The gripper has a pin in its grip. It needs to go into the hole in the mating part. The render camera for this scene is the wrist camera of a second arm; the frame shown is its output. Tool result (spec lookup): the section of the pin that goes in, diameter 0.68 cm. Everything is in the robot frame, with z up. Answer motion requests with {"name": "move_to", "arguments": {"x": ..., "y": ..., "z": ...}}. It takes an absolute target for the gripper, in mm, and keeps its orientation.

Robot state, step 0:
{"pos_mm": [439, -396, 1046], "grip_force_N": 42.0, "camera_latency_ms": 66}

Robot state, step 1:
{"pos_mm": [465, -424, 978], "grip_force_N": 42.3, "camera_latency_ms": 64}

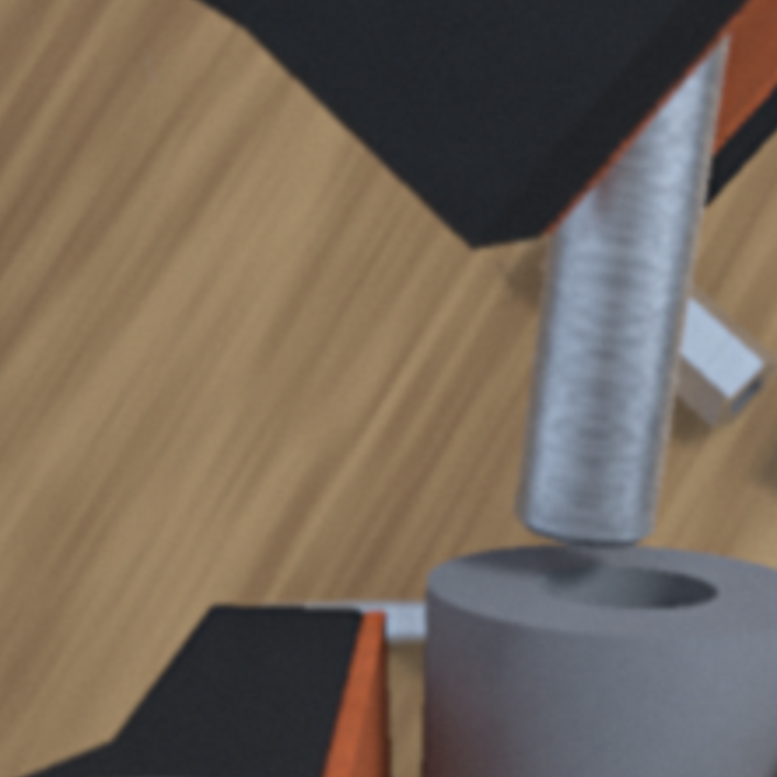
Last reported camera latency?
64 ms
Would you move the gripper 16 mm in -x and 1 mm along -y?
{"name": "move_to", "arguments": {"x": 449, "y": -425, "z": 978}}
